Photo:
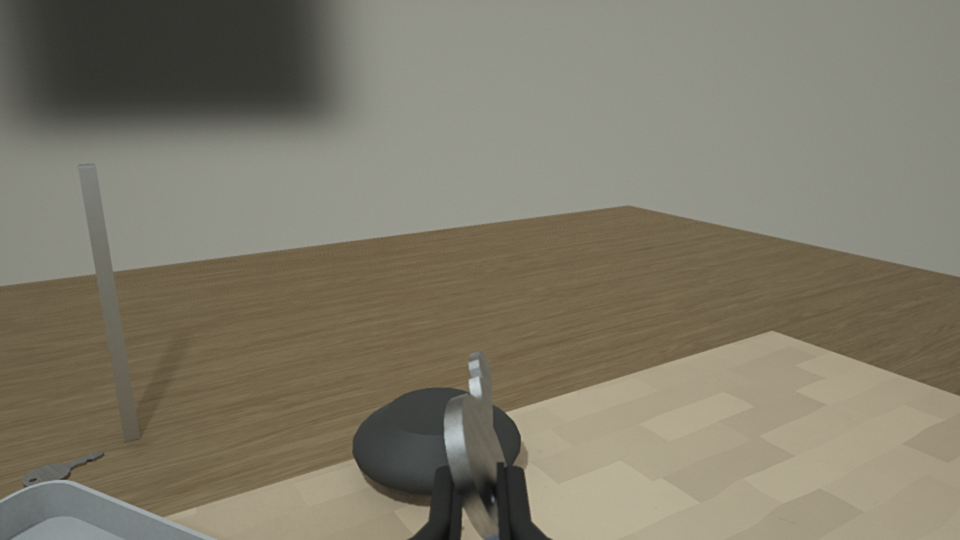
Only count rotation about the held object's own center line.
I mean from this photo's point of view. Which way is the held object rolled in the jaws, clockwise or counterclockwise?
Counterclockwise
